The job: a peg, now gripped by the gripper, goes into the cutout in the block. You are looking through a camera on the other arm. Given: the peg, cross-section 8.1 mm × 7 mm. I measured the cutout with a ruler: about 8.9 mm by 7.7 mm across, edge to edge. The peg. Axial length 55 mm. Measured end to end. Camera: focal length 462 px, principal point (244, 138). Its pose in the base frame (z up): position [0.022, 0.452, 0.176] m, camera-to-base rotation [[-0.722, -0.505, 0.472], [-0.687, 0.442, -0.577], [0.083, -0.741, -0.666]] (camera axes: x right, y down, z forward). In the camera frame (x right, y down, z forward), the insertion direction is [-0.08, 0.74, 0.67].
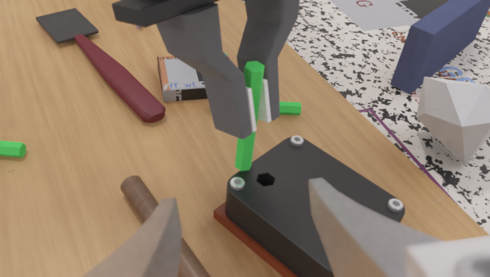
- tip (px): (243, 165)
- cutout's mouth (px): (265, 179)
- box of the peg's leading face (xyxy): [235, 160, 251, 171]
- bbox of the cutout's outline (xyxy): [256, 172, 274, 185]
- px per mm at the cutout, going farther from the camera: 1.6
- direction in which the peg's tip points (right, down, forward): [-0.08, 0.74, 0.67]
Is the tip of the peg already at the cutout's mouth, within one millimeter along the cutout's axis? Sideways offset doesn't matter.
yes
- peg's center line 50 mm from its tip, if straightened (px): (253, 76)
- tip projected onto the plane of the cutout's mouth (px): (243, 166)
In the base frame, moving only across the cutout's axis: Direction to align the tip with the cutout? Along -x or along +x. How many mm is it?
-x, 13 mm
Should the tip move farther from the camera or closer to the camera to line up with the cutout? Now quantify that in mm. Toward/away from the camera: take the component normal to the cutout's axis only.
closer, 6 mm
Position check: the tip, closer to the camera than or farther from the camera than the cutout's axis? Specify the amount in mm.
farther, 6 mm
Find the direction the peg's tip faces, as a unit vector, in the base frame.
[0.00, 0.00, -1.00]
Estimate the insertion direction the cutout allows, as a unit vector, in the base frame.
[0.00, 0.00, -1.00]
